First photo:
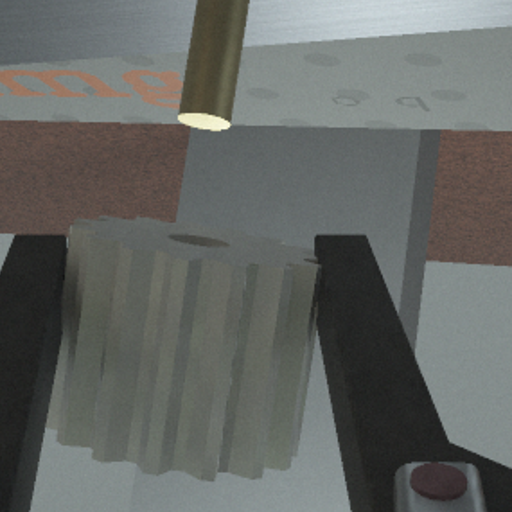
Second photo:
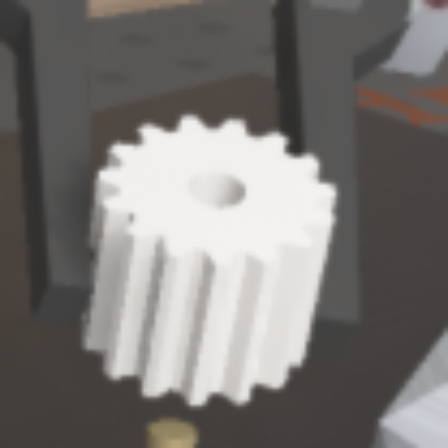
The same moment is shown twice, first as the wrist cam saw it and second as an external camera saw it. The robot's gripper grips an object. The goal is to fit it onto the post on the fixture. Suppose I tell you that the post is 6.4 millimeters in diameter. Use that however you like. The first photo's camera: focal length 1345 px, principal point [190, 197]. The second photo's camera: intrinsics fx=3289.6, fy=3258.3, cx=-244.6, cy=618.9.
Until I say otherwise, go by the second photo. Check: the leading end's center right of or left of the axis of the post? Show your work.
Leading end at [191, 329], post at [172, 429]
Gap along the axis ≈ 14.4 mm
Pushed straight on, it lands at [183, 429]
Its miss has a component of 11.7 px right
Scale that way ≈ 7.49 px/mm
Offset = 11.7 / 7.49 = 1.6 mm
Final answer: right

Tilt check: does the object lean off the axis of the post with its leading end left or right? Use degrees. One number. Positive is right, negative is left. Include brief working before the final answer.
Leading end at [191, 329]
20 mm back along its center line: [212, 212]
If it were straight, that would be at [202, 187]
The difference has a component of 12.3 px right
At about 7.81 px/mm, that's 12.3 / 7.81 = 1.6 mm
Its rear end leans asin(1.6 / 20) = 5° that way, so its leading end points left
Final answer: -5

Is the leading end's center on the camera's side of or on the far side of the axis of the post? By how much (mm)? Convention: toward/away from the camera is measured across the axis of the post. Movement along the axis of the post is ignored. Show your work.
The second photo: leading end at [191, 329], post at [172, 429]
The first photo: leading end at [199, 240], post at [204, 121]
Let g be the gap along the axis, d the offset away from the second photo's camera, and s the offset to the right in the second photo
s ≈ 1.6 mm
In the second photo it looks 13.5 mm out along the axis: 0.92 g + 0.39 d = 13.5
In the first photo it looks 13.8 mm out along the axis: 0.96 g - 0.27 d + 0.05 s = 13.8
Solving: g = 14.4 mm, d = 0.5 mm
Final answer: far side, 0.5 mm

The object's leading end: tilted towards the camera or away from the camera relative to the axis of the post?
away
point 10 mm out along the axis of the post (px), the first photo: [191, 202]
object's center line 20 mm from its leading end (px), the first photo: [174, 405]
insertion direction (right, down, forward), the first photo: [0.15, -0.96, 0.22]
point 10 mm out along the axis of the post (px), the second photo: [177, 361]
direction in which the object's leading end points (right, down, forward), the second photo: [-0.04, 0.69, 0.72]
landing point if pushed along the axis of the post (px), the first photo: [217, 123]

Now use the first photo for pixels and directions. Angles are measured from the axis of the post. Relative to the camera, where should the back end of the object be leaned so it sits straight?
Toward the camera
